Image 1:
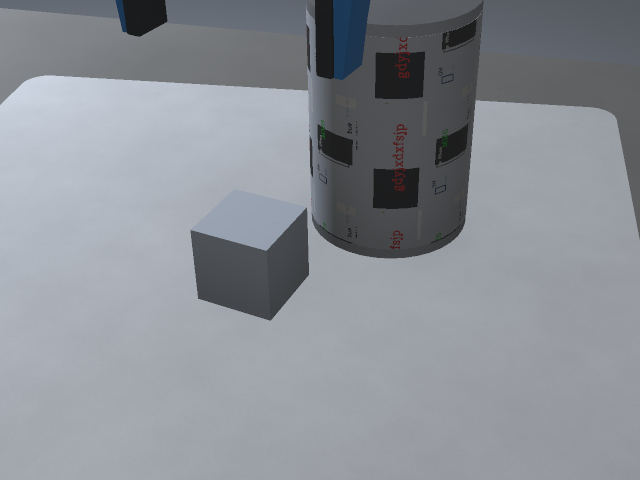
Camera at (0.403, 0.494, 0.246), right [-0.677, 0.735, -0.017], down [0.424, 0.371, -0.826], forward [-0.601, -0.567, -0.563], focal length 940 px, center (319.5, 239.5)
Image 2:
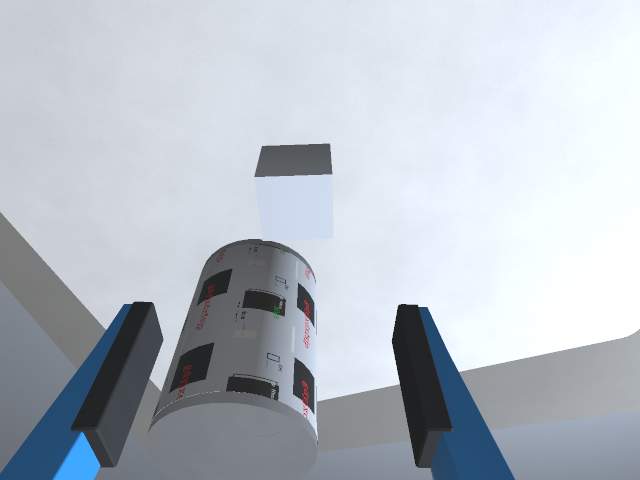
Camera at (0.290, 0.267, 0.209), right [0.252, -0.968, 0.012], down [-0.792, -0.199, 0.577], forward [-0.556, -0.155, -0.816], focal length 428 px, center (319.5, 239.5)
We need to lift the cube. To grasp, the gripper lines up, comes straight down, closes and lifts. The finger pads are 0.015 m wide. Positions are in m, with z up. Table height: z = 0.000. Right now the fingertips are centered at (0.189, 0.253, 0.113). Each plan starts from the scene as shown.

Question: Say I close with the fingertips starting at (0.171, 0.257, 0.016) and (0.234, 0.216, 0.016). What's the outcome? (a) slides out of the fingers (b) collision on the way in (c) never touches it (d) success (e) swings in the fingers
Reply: b

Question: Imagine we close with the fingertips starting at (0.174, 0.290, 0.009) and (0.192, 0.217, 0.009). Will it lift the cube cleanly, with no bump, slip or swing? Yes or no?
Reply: Yes

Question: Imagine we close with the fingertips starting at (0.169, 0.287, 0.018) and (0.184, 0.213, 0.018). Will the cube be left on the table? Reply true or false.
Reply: false

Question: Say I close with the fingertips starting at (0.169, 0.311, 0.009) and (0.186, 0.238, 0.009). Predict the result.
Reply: A finger hits the cube on the way in.

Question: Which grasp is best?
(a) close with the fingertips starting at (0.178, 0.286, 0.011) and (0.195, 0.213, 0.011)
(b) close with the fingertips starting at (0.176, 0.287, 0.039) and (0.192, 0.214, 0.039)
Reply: (a)

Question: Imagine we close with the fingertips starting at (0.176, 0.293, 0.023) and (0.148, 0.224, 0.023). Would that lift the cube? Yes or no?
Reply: No

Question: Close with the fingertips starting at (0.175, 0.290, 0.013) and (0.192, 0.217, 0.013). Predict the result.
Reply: It's held firmly, and lifts cleanly.

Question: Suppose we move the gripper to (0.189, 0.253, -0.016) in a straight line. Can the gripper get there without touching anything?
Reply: No.

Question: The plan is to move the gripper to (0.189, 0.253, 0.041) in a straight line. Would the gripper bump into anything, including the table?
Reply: No

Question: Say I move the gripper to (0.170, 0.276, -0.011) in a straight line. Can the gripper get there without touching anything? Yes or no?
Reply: No

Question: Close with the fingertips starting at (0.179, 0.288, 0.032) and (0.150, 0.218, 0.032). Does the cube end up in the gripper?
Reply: No

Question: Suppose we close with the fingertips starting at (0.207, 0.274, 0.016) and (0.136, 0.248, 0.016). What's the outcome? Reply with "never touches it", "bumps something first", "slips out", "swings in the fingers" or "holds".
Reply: bumps something first

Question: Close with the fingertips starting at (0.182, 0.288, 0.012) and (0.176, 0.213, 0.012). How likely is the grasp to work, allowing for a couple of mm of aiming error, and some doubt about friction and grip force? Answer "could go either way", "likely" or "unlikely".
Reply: likely

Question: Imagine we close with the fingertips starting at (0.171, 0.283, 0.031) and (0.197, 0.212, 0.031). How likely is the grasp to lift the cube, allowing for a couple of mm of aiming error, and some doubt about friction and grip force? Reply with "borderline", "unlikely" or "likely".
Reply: likely
